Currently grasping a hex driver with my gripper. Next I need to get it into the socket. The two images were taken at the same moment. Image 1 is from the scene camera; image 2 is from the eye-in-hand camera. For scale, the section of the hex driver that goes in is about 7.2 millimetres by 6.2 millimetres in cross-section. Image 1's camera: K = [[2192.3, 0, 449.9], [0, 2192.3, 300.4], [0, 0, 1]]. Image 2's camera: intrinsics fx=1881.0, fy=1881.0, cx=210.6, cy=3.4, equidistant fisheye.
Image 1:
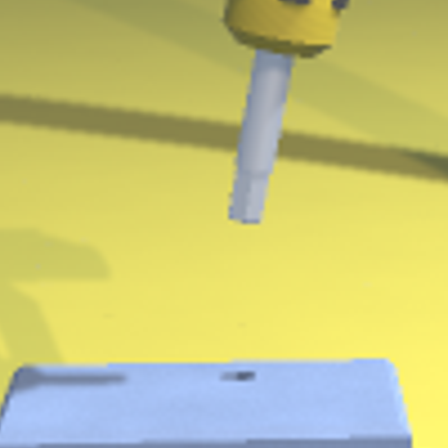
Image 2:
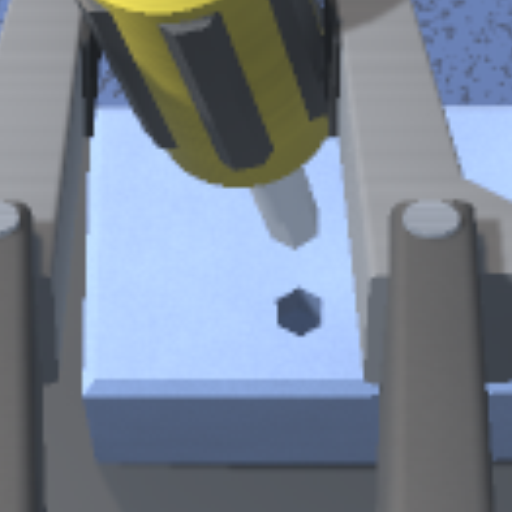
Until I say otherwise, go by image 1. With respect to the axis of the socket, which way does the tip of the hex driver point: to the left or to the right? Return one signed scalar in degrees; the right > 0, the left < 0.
-11

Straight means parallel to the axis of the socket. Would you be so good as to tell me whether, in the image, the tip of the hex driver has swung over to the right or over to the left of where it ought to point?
It has swung 11° over to the left.

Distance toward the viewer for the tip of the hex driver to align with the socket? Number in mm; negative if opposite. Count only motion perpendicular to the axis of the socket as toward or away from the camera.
-0.5
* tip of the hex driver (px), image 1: x=244, y=220
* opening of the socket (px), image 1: x=237, y=376
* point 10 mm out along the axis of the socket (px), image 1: x=236, y=325
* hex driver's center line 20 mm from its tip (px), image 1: x=263, y=116
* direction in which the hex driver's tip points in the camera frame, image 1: [-0.20, 0.95, 0.22]
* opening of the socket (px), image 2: x=299, y=312
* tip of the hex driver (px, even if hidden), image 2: x=295, y=225
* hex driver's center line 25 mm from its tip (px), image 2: x=262, y=143
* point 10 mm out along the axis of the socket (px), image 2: x=302, y=286
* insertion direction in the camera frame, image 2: [0.00, 0.50, 0.87]
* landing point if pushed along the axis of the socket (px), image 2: x=286, y=308
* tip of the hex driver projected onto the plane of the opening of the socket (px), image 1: x=246, y=376

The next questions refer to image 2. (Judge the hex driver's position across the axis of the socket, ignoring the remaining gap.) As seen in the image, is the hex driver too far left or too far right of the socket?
Too far left
